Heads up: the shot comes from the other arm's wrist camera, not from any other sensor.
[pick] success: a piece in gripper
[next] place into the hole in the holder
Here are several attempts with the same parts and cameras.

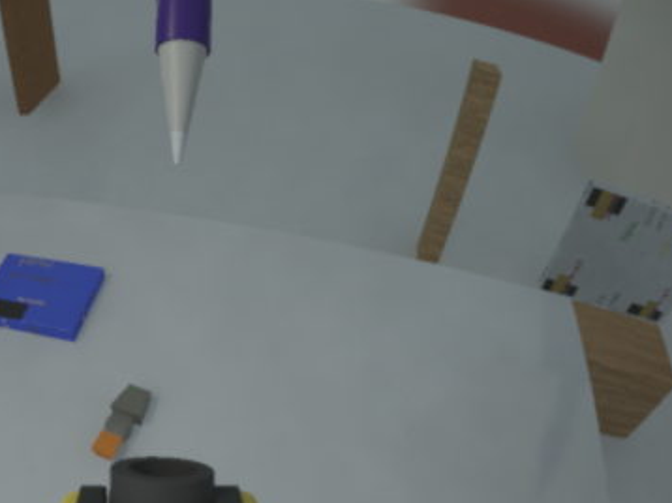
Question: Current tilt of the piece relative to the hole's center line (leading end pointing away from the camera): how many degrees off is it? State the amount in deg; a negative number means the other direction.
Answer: 0.0
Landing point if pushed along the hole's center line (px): (162, 468)

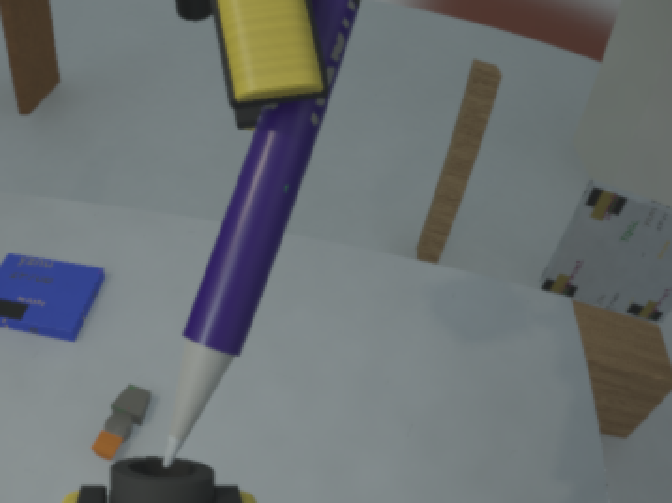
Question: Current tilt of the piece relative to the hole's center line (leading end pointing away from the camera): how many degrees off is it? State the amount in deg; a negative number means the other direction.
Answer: 5.8
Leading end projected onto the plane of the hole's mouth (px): (166, 468)

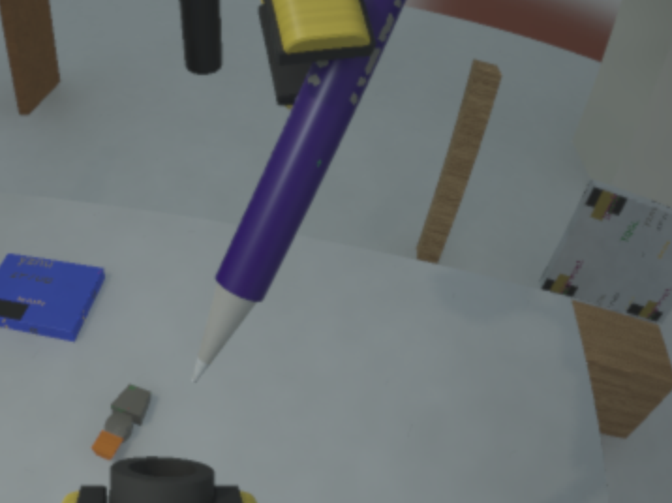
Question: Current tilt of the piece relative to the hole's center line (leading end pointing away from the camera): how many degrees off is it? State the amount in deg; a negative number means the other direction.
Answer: 25.3
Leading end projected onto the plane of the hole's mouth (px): (190, 445)

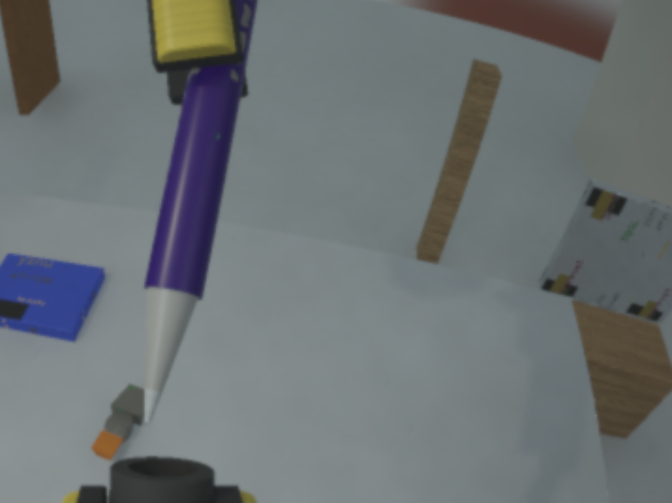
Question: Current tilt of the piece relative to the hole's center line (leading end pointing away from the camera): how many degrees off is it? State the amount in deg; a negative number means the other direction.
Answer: -3.7
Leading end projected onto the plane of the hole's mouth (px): (145, 468)

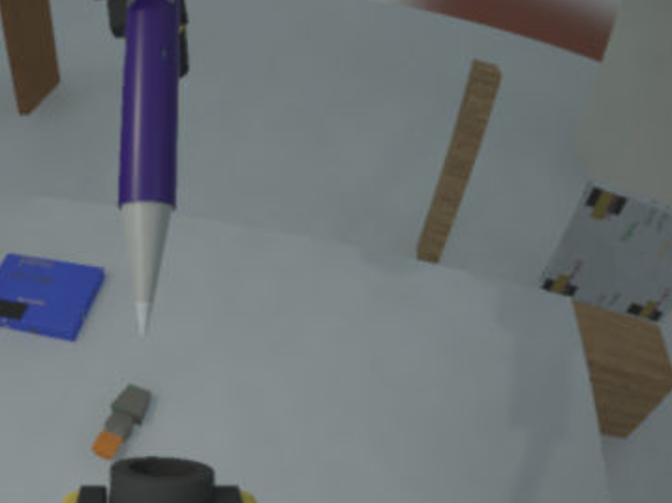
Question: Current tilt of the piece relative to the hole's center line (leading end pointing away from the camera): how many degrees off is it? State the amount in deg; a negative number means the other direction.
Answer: -1.4
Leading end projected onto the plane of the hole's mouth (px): (137, 465)

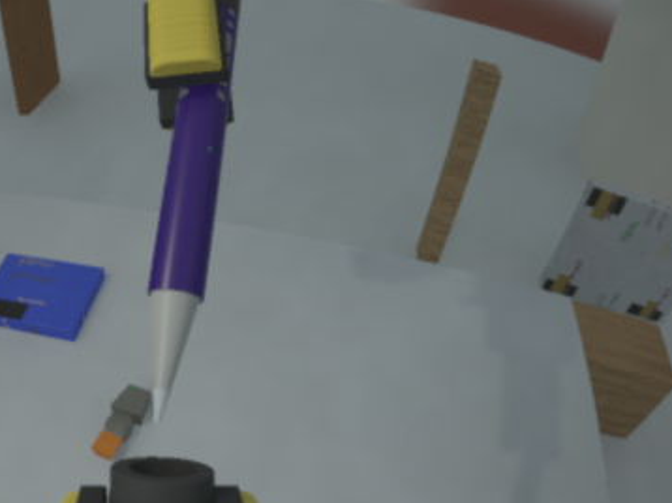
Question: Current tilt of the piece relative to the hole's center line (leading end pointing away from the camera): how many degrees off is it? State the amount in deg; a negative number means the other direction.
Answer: -11.3
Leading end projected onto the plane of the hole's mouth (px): (155, 467)

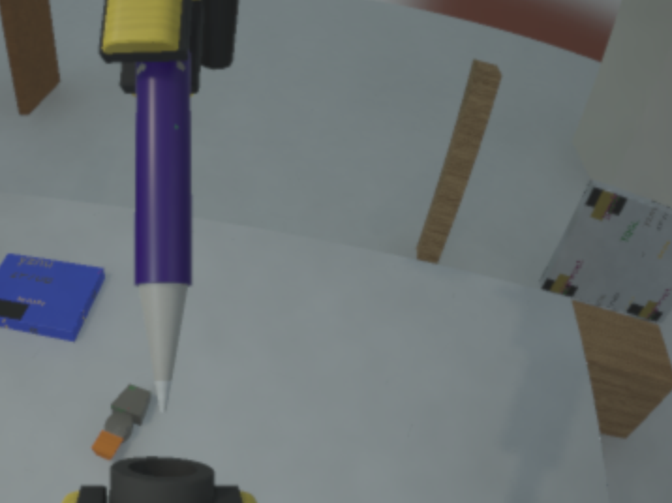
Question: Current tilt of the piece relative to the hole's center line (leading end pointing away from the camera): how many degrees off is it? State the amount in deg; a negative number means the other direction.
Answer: -1.8
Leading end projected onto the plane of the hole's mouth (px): (160, 463)

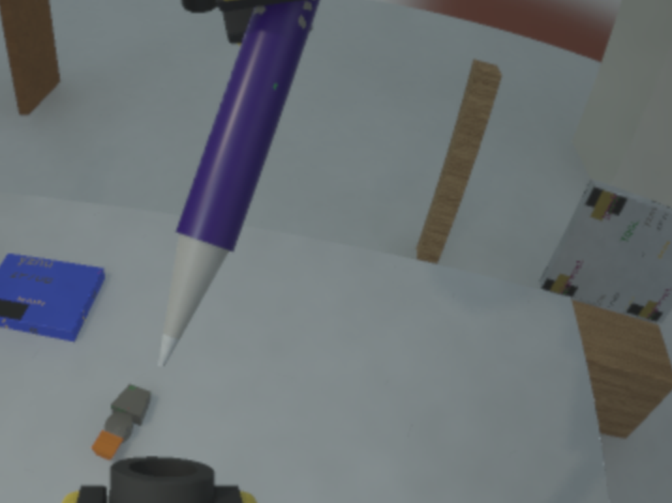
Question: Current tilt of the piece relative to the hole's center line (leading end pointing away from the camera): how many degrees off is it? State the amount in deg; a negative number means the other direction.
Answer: 9.5
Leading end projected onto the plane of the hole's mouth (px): (156, 466)
